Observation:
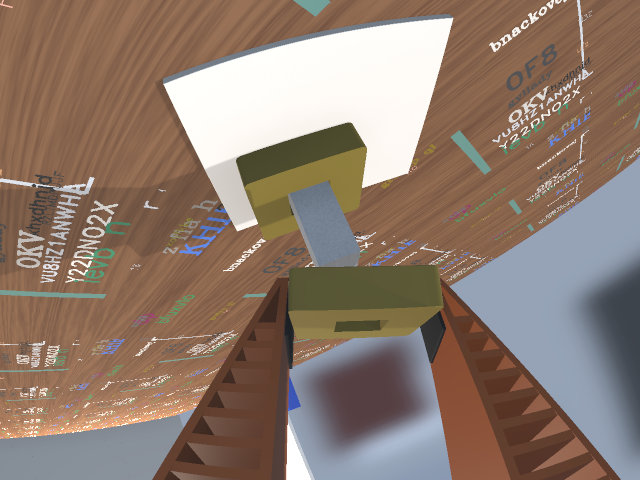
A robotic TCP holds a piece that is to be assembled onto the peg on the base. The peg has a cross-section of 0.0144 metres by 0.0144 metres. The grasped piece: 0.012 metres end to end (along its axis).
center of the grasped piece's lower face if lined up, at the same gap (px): x=350, y=292
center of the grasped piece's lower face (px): x=358, y=290
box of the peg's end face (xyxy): [318, 250, 360, 280]
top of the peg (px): x=339, y=266
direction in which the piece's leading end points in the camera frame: [-0.02, -0.90, 0.44]

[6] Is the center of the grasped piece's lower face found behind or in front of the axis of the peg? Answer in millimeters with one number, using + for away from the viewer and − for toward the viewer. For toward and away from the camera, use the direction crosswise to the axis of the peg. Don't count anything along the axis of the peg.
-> 0.6

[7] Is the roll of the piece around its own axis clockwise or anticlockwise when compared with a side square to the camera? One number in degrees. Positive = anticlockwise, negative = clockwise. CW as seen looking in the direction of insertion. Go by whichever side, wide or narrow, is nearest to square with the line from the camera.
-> -7
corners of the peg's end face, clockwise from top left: x=318, y=266, x=360, y=250, x=357, y=265, x=320, y=280

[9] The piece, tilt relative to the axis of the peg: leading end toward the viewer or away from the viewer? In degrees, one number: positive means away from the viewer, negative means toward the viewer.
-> 6

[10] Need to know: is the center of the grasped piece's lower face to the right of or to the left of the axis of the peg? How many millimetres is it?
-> right, 2.5 mm

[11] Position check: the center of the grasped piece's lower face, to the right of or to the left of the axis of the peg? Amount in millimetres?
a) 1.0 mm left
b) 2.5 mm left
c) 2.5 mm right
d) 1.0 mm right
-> c
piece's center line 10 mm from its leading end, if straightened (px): x=370, y=317
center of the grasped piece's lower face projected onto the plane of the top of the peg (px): x=346, y=263

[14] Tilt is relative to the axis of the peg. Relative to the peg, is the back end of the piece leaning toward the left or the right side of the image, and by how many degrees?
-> Toward the left side, 19 degrees

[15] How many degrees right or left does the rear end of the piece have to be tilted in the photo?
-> 19° right.

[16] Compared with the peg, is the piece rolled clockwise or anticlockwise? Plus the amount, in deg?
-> clockwise, 2°
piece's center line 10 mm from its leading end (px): x=359, y=319
